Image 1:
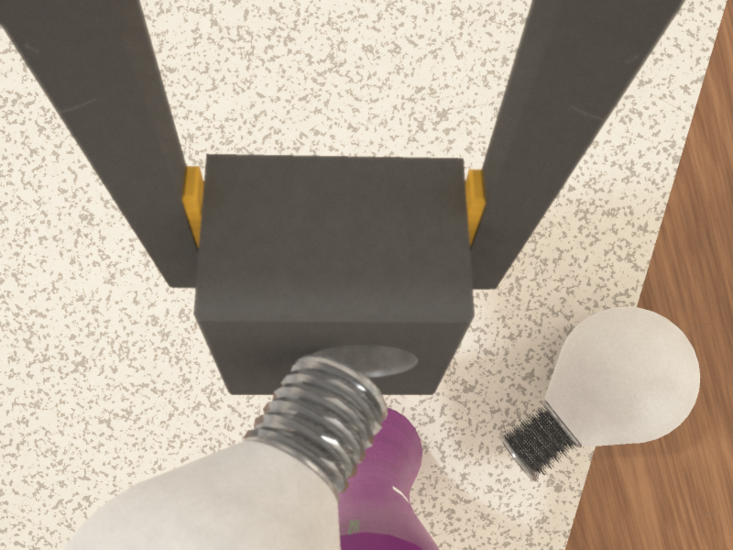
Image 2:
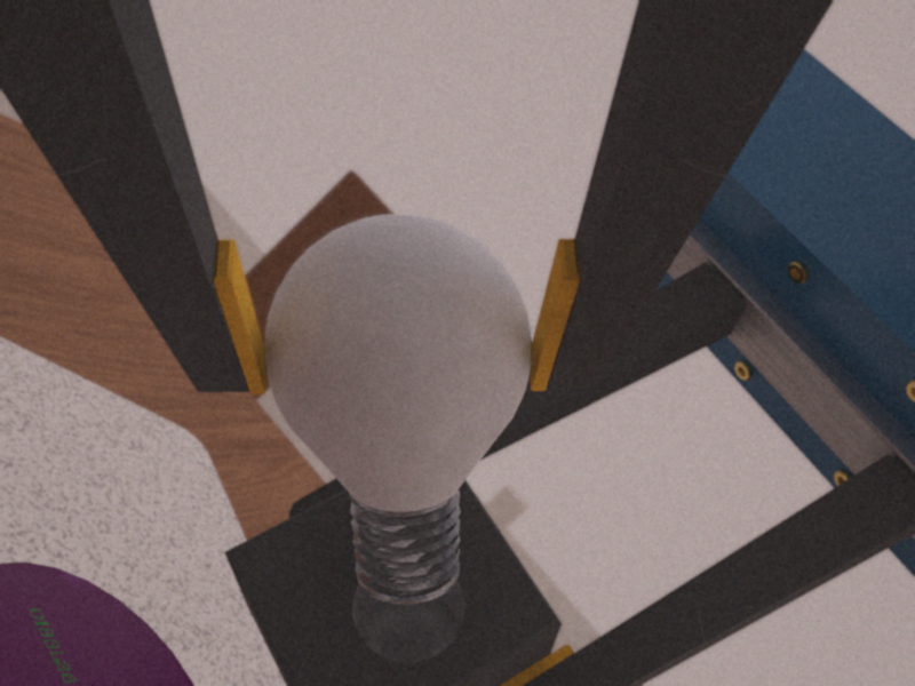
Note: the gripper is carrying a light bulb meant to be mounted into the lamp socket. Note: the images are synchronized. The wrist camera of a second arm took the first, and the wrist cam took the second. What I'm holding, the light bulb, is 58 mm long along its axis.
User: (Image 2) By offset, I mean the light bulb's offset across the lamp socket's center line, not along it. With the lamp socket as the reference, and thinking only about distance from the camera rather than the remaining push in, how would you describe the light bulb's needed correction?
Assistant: Closer to the camera
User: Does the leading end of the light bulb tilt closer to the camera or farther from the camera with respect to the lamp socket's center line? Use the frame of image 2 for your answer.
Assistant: Closer
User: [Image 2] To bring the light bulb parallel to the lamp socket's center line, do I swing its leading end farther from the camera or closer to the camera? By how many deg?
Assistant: Farther, 33°
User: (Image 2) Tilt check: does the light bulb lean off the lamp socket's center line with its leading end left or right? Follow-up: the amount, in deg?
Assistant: Right, 1°
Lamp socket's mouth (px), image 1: x=361, y=362
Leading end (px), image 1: x=342, y=388
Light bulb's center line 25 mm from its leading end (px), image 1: x=255, y=527
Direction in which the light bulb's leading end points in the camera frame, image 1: [0.46, -0.68, 0.58]
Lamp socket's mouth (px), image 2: x=408, y=606
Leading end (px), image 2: x=408, y=573
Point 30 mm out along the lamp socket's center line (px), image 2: x=407, y=530
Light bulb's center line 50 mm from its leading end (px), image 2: x=396, y=274
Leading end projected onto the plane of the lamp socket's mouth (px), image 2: x=408, y=584
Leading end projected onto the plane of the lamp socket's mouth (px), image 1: x=342, y=359
